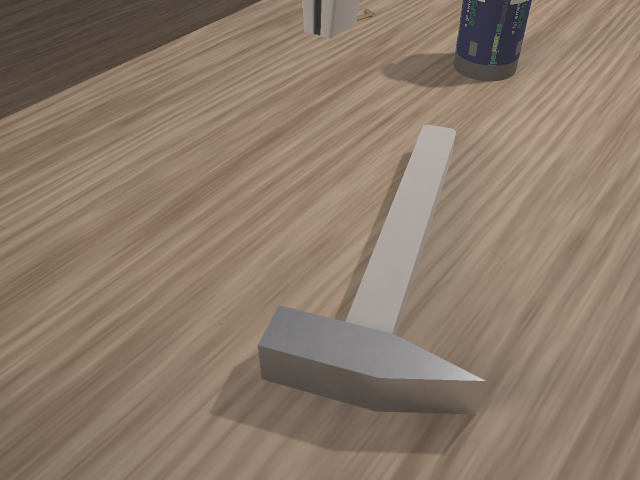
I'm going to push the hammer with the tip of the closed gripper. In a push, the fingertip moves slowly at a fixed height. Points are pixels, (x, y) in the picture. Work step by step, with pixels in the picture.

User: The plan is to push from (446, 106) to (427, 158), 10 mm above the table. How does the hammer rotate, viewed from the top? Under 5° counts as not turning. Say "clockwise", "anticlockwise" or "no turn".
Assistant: Center of mass: (358, 343)
Looking along the push, its line passes 1 mm left of the center of mass.
That leaves almost no lever to turn it.
Answer: no turn
